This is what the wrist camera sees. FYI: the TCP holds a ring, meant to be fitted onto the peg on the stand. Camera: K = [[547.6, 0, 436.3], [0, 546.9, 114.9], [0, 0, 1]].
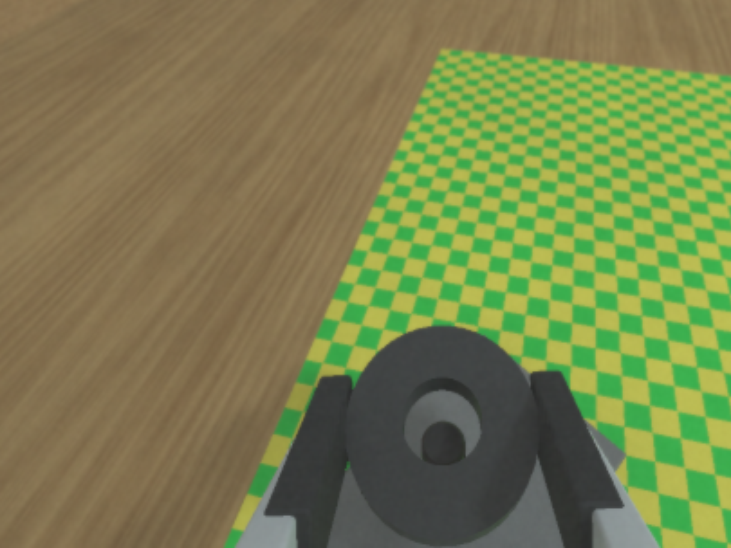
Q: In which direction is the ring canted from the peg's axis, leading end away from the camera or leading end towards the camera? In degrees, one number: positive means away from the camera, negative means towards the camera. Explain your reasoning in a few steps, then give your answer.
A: If it were straight, the ring would be seen about 24° from end-on
It's seen about 16° from end-on
Its top leans 24 - 16 = 8° towards the camera, so its leading end points away from the camera
Final answer: 8
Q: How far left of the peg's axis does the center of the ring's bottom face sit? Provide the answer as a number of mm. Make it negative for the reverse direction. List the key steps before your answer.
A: Leading end at (442, 430), peg at (443, 442)
Gap along the axis ≈ 4.5 mm
Pushed straight on, it lands at (442, 440)
Its miss has a component of 0.6 px left
Scale that way ≈ 4.31 px/mm
Offset = 0.6 / 4.31 = 0.1 mm
Final answer: 0.1
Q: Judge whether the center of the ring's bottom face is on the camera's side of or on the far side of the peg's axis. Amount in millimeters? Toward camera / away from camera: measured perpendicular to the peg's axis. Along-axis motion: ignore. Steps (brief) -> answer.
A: Leading end at (442, 430), peg at (443, 442)
Gap along the axis ≈ 4.5 mm
Pushed straight on, it lands at (442, 440)
Its miss has a component of 2.6 px away from the camera
Scale that way ≈ 4.6 px/mm
Offset = 2.6 / 4.6 = 0.6 mm
Final answer: 0.6 mm to the far side
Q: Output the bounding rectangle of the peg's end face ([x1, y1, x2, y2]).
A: [424, 422, 462, 463]
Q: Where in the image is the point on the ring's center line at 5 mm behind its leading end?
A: (442, 423)
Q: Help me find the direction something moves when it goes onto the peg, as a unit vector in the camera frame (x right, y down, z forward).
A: [0.02, 0.81, 0.59]
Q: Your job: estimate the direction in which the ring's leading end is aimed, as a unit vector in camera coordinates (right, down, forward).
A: [0.01, 0.71, 0.70]
